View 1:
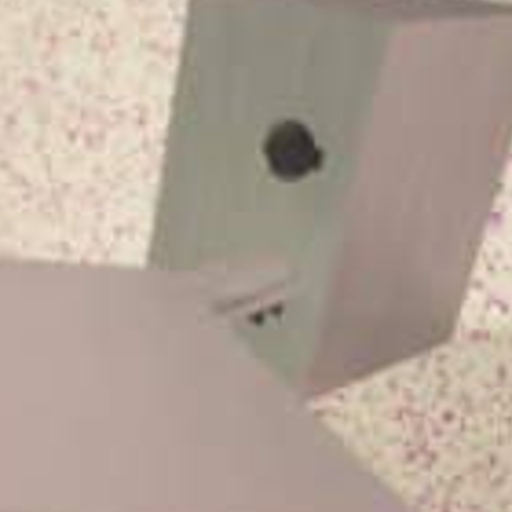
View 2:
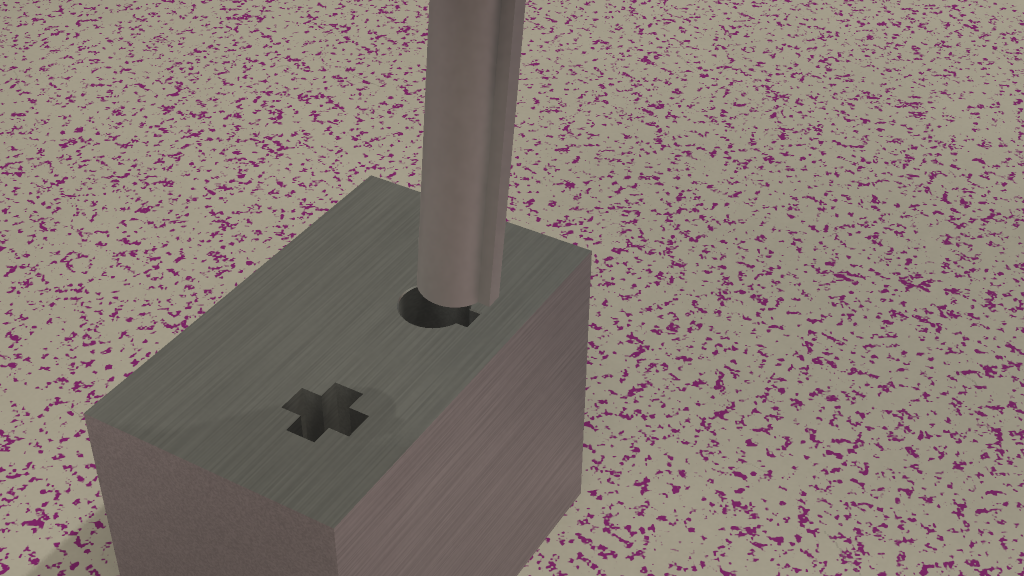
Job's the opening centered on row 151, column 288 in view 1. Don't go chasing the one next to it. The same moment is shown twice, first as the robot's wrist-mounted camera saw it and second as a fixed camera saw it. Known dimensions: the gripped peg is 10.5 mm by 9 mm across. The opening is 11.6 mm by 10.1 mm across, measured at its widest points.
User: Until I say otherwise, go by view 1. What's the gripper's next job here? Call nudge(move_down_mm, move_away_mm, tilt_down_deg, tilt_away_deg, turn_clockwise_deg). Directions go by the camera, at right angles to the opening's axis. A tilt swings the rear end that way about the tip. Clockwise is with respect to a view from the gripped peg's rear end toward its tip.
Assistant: nudge(-18.5, 4.1, -3, 4, 0)
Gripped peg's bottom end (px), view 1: (263, 276)
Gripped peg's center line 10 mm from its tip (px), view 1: (225, 290)
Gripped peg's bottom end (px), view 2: (453, 283)
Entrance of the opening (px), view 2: (434, 304)
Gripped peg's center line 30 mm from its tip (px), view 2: (466, 78)
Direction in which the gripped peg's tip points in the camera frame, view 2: [-0.07, 0.76, 0.64]
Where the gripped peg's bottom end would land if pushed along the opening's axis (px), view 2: (455, 392)
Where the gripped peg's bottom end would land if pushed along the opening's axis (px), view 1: (333, 255)
